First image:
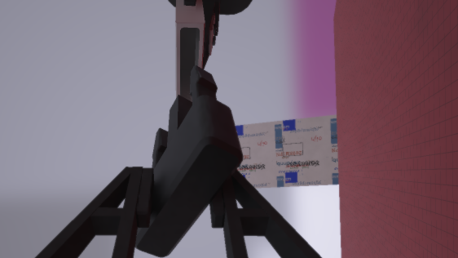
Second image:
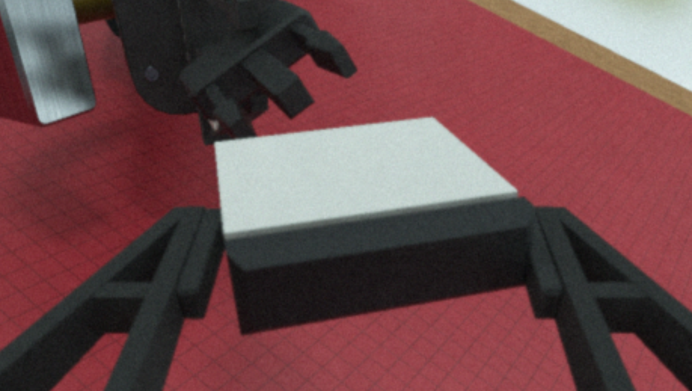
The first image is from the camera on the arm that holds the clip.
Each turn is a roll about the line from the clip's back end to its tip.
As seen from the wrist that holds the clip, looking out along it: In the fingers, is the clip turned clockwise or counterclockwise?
clockwise
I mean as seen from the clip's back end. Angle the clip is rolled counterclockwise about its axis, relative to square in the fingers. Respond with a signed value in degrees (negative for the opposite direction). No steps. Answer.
-28
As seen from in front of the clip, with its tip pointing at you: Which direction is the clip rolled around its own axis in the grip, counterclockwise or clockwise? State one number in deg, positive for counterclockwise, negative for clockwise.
+28
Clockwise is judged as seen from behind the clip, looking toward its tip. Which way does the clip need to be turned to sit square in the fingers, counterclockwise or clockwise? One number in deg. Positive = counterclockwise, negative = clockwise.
+28
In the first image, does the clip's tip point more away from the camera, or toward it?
away
